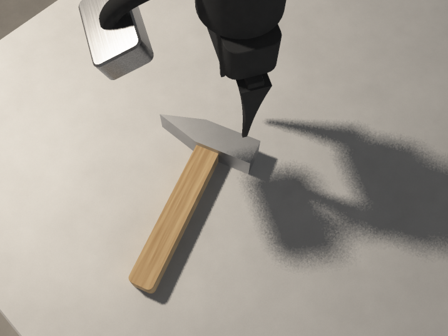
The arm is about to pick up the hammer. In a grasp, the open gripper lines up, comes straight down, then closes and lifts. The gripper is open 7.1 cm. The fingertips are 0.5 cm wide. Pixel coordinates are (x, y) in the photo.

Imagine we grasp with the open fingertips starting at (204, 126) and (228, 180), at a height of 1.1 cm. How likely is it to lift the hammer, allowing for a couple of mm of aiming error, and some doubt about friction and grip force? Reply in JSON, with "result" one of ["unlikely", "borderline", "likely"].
{"result": "borderline"}
